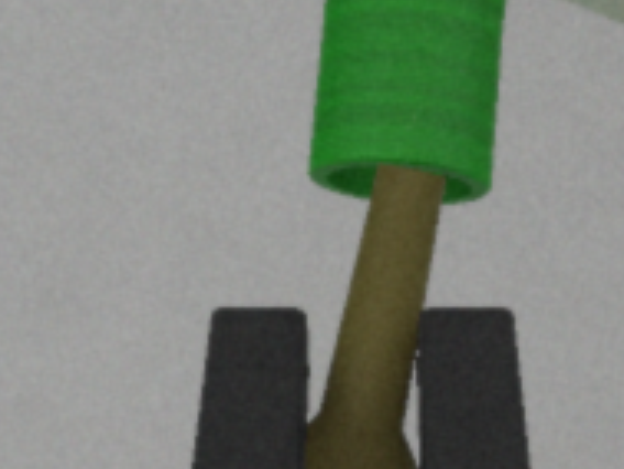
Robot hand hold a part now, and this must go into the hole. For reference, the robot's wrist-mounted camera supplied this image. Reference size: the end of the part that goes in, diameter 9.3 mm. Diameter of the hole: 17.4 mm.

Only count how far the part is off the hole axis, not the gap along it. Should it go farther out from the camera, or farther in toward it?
Farther out from the camera, 15 mm.

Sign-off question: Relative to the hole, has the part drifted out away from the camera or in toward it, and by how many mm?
In toward the camera, 15 mm

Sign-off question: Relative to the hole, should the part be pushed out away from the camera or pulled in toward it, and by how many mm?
Out away from the camera, 15 mm

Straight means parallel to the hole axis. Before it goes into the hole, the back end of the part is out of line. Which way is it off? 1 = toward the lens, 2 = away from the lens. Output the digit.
2

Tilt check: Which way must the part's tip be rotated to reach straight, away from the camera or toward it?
The tip must be rotated 11° away from the camera.

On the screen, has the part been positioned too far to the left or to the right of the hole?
It has been positioned too far to the right.

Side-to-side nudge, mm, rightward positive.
-1 mm

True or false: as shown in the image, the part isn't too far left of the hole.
True

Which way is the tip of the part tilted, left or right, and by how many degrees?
Right, 7 degrees
